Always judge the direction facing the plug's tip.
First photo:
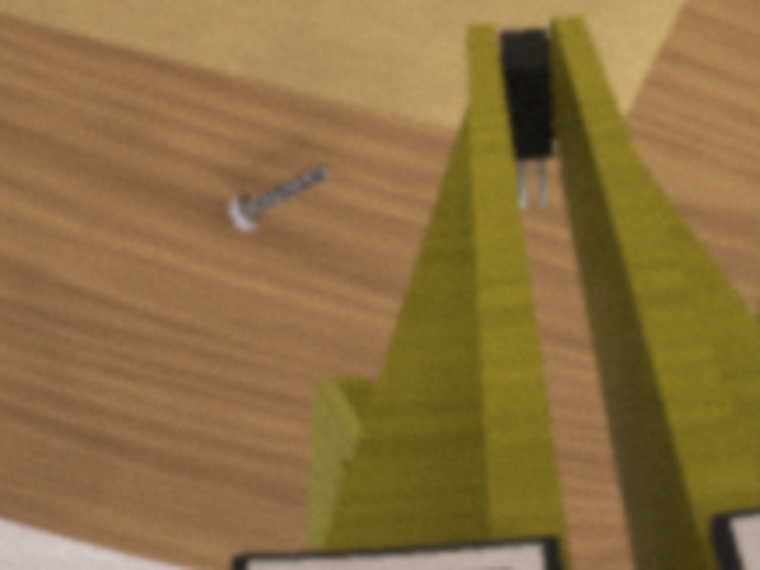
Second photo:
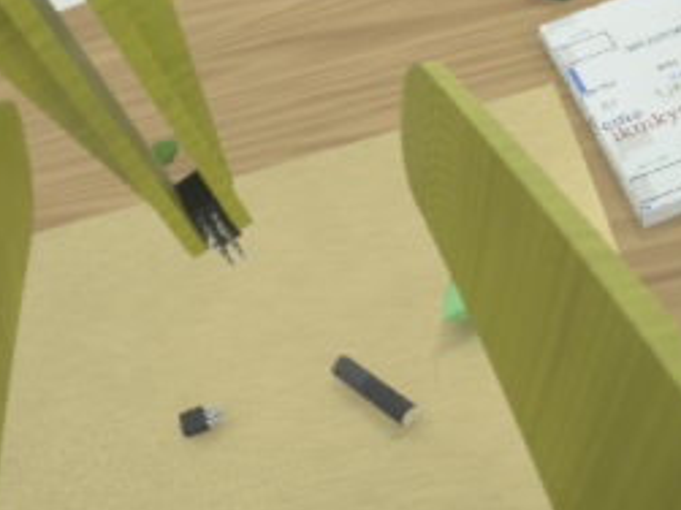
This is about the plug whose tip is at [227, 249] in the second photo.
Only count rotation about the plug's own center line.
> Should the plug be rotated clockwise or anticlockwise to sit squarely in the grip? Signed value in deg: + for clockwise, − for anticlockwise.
4
